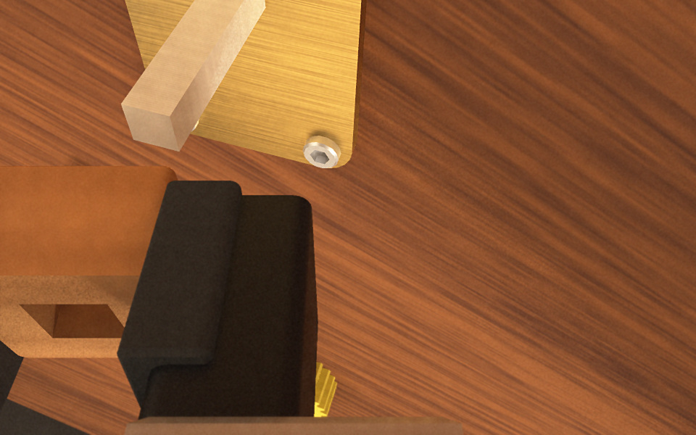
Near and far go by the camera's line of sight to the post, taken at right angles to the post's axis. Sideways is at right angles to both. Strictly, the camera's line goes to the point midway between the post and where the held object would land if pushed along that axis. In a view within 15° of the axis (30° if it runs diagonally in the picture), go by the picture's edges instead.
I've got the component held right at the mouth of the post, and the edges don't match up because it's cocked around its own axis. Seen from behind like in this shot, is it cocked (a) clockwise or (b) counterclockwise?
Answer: b
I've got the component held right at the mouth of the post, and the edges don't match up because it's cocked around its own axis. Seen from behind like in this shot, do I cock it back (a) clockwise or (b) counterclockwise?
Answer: a
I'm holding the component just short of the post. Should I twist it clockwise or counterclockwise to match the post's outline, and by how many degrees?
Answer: Clockwise, 2 degrees.
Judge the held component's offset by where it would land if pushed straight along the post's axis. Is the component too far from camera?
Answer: Yes
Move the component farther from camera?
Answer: No
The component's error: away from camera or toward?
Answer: Away from the camera.
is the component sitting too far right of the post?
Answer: yes
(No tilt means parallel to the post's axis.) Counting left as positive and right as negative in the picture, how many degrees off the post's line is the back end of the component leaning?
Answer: -16°
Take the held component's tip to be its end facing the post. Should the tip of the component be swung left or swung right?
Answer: It should be swung right.
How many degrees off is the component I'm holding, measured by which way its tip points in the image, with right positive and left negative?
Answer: -16°
